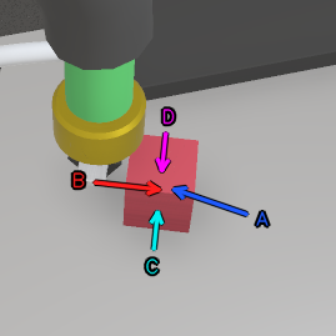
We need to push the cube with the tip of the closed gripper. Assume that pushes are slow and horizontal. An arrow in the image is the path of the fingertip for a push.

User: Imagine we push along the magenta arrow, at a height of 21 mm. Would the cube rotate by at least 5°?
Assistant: No
